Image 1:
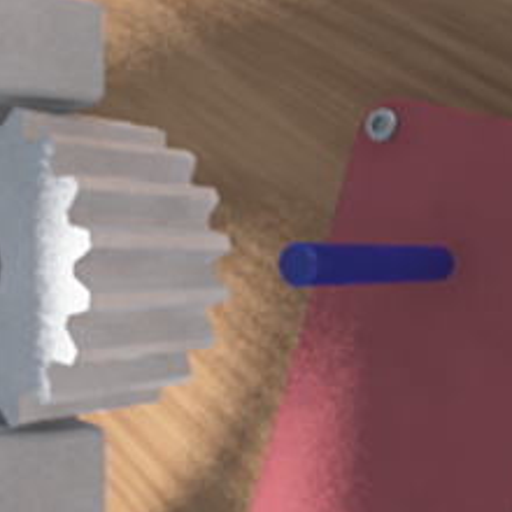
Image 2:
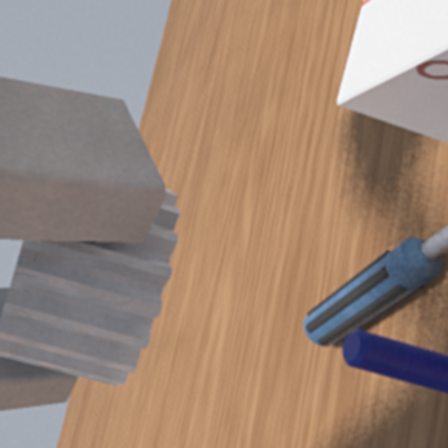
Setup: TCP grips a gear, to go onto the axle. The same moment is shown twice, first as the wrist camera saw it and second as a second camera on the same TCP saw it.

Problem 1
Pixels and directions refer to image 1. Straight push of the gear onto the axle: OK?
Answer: Yes. It's lined up and straight, so push it straight on.
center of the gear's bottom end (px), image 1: [115, 264]
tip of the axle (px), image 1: [294, 264]
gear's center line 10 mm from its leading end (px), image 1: [49, 265]
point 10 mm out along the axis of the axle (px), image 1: [252, 265]
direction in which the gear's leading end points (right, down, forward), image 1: [0.70, 0.00, 0.71]
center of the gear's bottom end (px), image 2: [142, 287]
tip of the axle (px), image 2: [350, 346]
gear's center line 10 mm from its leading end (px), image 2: [80, 270]
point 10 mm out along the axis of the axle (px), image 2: [295, 331]
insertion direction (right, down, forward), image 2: [0.95, 0.27, 0.14]
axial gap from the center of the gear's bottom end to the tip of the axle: 36.4 mm
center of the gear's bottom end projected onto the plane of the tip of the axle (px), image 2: [350, 346]
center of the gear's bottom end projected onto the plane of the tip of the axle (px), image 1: [295, 263]
